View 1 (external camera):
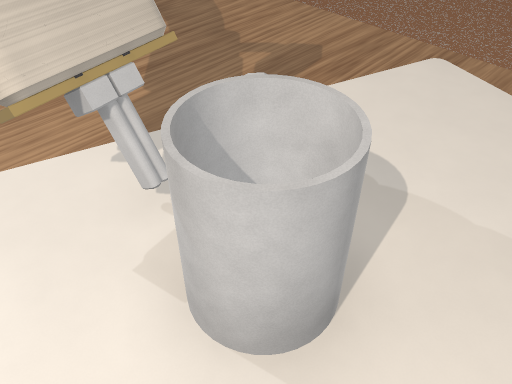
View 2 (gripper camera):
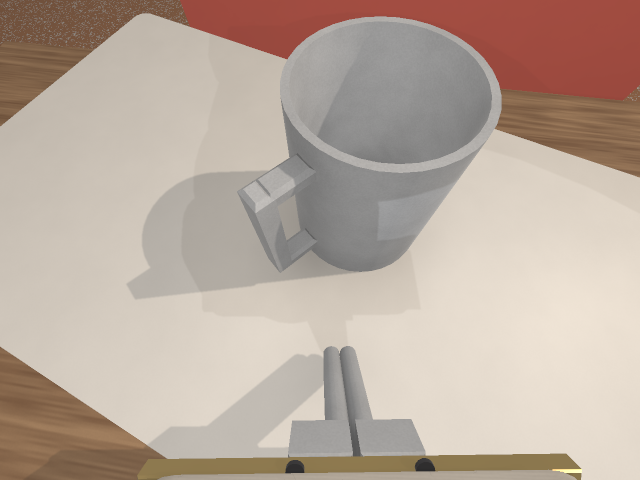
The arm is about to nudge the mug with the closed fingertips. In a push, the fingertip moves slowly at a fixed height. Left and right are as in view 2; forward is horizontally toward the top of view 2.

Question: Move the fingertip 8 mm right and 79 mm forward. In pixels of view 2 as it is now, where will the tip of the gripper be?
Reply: [348, 226]

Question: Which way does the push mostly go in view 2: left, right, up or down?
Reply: up

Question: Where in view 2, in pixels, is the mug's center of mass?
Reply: [358, 182]

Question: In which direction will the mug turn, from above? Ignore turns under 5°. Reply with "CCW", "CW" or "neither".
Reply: neither
